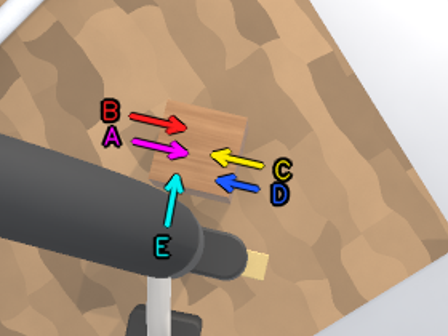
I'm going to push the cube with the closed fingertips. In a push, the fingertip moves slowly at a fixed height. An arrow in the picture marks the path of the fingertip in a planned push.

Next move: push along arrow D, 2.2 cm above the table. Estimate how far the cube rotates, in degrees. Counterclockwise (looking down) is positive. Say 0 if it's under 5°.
-13
